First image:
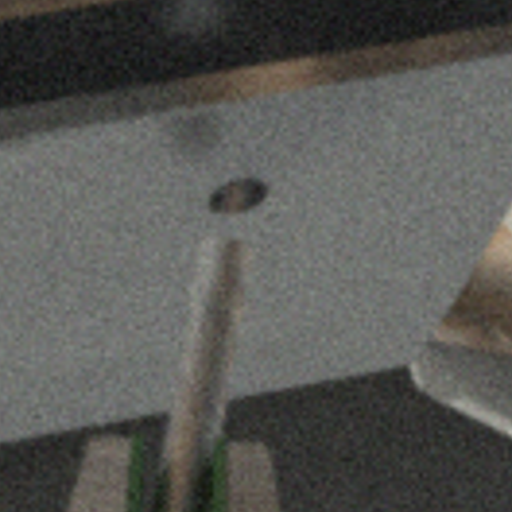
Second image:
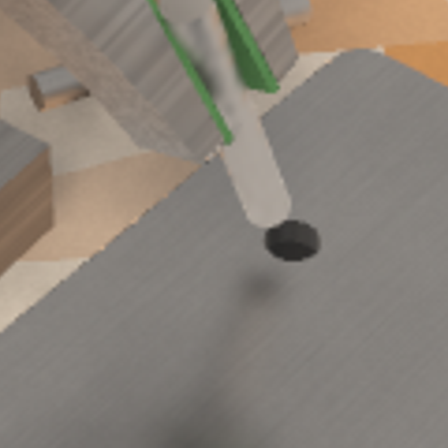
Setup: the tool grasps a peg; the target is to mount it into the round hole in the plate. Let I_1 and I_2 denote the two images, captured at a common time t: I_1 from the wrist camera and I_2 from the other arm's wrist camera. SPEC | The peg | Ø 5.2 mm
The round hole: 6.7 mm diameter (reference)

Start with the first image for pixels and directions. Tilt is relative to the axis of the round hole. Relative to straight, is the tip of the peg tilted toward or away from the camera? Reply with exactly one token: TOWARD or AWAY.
AWAY

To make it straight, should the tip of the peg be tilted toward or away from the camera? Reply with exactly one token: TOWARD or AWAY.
TOWARD

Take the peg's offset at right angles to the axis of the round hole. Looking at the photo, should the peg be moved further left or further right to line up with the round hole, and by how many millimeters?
Further right, 2 mm

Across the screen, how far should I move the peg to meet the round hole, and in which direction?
2 mm to the right

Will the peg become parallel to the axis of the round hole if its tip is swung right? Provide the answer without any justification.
No

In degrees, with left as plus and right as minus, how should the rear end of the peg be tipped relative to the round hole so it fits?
-21°

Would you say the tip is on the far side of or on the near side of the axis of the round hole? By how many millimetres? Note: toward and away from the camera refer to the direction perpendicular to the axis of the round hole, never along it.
Near side, 2 mm

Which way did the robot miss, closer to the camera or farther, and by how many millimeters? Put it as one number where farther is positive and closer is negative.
-2 mm

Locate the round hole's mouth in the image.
(238, 197)

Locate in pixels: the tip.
(226, 250)

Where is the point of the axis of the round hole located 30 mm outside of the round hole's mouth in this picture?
(305, 471)

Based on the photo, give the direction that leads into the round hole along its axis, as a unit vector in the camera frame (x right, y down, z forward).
[-0.21, -0.95, 0.24]

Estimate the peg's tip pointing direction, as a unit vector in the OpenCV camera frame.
[0.17, -0.95, 0.26]

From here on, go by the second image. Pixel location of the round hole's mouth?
(292, 240)

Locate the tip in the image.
(268, 206)

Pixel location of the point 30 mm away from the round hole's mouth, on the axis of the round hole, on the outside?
(306, 39)

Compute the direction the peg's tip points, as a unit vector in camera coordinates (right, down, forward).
[0.21, 0.44, 0.87]

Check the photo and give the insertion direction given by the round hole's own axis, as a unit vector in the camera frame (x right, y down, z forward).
[-0.03, 0.69, 0.73]

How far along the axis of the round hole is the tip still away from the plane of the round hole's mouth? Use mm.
6 mm

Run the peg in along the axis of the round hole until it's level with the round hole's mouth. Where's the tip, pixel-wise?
(265, 247)

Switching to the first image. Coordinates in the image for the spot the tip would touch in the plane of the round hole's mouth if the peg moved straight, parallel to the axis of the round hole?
(212, 193)

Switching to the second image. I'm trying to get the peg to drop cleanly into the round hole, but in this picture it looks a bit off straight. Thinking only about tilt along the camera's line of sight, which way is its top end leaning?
Toward the camera

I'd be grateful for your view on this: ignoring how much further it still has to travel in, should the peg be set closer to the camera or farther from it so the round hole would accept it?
farther

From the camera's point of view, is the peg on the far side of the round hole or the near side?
The near side

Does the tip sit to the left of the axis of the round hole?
Yes

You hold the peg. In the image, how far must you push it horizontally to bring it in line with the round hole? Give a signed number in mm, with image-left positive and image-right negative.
-3 mm

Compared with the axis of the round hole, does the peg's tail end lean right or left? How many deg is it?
Left, 12°

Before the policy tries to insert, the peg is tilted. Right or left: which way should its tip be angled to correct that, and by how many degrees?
Left, 12 degrees
